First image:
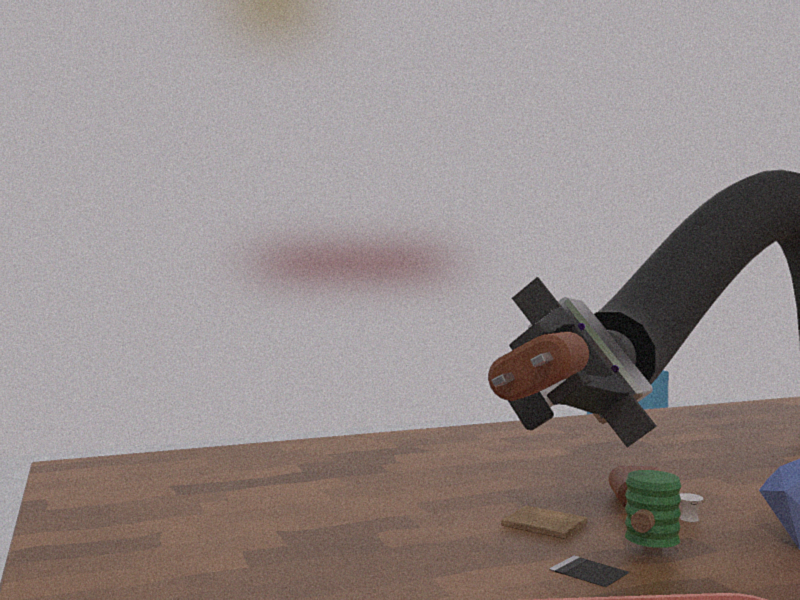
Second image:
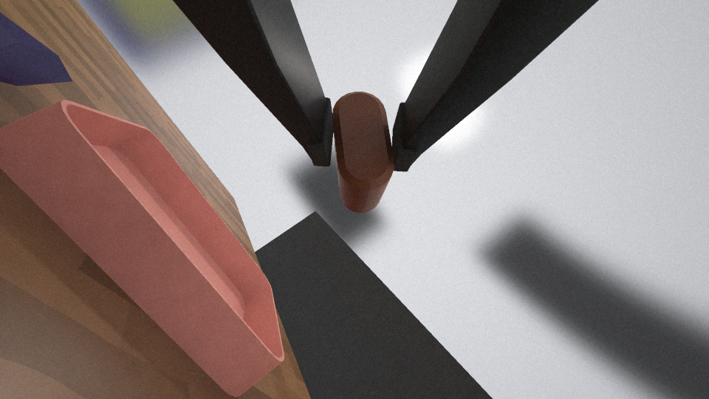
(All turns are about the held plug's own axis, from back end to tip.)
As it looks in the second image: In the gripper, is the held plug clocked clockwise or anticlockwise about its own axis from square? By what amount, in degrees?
Anticlockwise, 11 degrees
